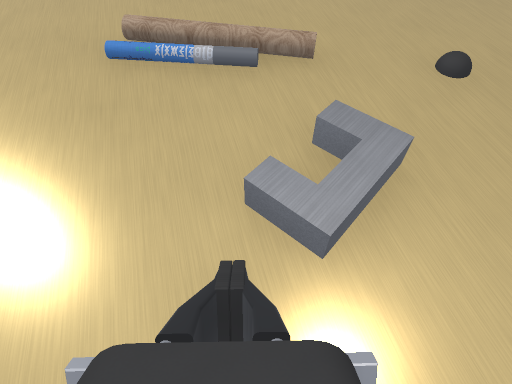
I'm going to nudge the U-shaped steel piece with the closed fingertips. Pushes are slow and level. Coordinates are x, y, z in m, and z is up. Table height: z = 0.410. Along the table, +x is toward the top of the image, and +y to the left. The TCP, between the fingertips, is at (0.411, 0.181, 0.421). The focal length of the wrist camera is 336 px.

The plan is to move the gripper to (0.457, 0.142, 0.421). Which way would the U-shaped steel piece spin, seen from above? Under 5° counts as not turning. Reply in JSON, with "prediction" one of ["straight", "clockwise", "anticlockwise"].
{"prediction": "straight"}

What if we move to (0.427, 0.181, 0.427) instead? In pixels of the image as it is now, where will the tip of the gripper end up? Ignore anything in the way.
(234, 251)

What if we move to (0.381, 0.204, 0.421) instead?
(180, 349)
